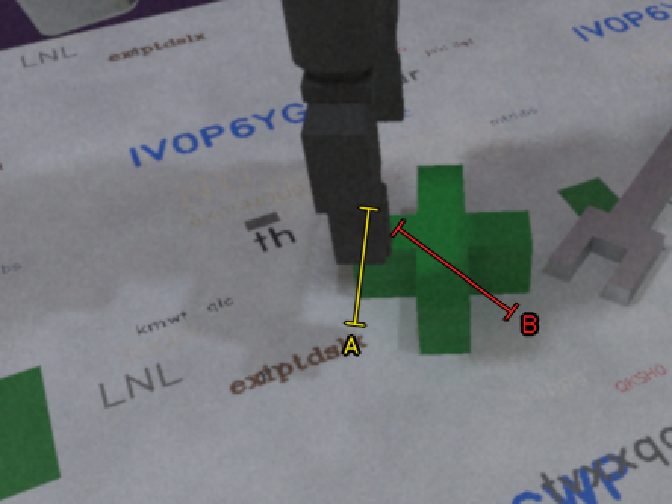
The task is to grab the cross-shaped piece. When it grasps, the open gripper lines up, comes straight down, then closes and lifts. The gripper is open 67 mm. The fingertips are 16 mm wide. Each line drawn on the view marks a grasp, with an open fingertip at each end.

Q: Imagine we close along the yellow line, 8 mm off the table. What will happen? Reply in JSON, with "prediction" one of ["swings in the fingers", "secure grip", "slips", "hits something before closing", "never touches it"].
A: {"prediction": "secure grip"}
